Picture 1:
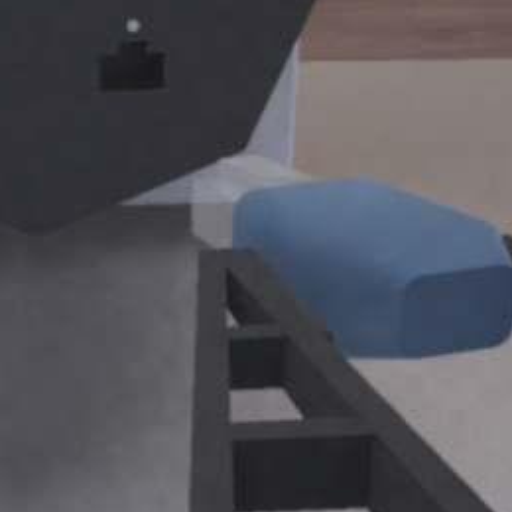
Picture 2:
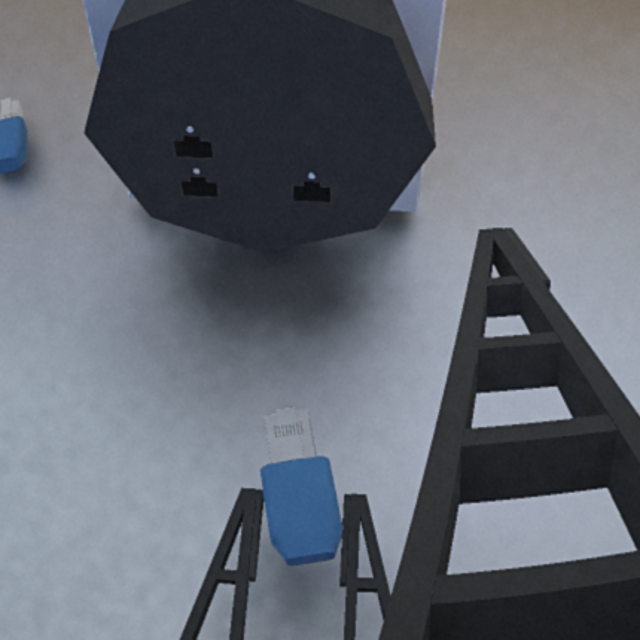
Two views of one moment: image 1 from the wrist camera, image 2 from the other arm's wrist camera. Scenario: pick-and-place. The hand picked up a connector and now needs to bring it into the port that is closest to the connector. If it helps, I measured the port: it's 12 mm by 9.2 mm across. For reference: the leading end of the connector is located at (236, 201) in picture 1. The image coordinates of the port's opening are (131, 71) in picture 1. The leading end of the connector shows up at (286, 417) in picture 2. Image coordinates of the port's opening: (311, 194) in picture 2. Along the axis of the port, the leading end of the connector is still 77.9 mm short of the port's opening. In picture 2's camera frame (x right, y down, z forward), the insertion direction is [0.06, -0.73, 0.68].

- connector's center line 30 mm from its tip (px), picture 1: (390, 278)
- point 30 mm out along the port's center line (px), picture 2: (305, 267)
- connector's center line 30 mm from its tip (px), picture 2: (304, 522)
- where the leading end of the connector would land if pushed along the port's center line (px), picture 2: (306, 200)
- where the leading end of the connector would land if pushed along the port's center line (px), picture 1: (122, 90)

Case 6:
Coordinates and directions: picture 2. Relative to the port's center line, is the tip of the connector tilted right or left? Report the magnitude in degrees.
left, 13 degrees

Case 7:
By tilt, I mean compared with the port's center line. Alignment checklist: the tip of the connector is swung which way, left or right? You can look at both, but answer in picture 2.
left

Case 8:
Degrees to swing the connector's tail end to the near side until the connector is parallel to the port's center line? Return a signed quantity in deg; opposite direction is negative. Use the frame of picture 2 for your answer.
-1

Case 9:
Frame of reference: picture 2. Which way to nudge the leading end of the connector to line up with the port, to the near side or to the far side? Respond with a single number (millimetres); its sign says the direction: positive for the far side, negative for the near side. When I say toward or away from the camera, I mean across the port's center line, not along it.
-4

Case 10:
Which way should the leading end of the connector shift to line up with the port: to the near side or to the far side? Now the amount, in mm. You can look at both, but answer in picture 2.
near side, 4 mm

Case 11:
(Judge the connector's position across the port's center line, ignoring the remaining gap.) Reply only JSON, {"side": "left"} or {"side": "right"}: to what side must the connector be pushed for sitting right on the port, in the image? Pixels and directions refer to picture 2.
{"side": "right"}

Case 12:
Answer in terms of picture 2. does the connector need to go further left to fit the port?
no

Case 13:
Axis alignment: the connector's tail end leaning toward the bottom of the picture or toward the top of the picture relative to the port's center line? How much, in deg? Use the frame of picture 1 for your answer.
up, 1 degree

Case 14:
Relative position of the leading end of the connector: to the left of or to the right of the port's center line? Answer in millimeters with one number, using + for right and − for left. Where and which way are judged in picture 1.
-2

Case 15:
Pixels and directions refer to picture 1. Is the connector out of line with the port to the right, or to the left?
left
